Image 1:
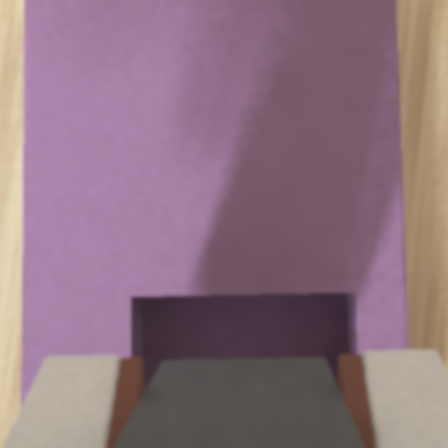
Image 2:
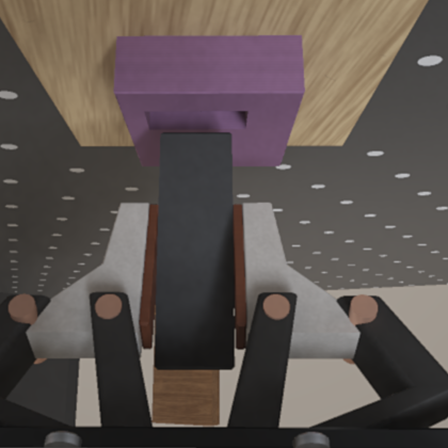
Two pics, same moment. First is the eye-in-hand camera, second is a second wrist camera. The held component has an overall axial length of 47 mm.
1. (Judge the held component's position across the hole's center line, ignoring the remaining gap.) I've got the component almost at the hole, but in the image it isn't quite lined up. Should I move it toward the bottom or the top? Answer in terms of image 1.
top
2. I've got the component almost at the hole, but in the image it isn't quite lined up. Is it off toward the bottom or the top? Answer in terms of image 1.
bottom
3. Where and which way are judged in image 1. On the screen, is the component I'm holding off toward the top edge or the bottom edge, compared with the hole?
bottom
